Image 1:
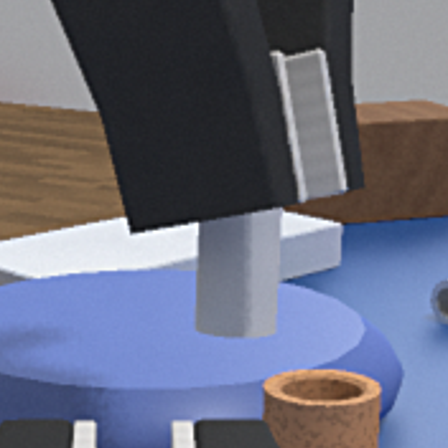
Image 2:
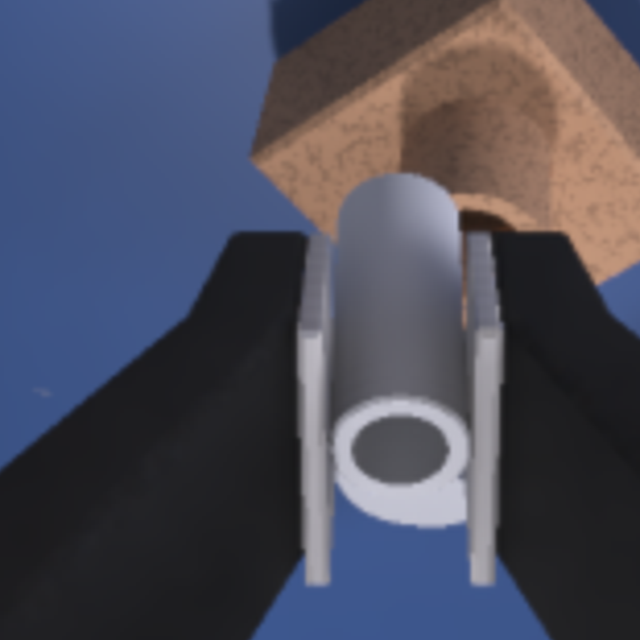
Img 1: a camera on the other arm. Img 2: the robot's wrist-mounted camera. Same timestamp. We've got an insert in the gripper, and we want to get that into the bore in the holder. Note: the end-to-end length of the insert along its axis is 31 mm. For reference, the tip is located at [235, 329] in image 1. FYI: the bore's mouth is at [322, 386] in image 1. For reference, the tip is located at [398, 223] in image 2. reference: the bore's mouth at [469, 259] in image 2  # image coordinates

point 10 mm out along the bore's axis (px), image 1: [325, 319]
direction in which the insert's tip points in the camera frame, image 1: [-0.03, 0.95, 0.31]
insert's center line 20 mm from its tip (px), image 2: [399, 362]
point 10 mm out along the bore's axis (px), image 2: [464, 323]
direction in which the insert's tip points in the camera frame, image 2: [-0.01, -0.64, 0.77]
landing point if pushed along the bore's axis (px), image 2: [404, 170]
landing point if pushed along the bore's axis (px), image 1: [233, 387]
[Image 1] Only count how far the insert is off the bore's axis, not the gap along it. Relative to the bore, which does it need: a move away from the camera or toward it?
away
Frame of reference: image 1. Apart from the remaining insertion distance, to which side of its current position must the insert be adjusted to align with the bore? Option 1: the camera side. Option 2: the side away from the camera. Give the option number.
2
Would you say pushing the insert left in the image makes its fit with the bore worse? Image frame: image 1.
Yes
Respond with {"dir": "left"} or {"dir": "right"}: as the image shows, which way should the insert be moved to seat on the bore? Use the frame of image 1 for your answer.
{"dir": "right"}
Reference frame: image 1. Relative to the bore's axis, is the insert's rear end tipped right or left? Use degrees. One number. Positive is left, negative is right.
-1
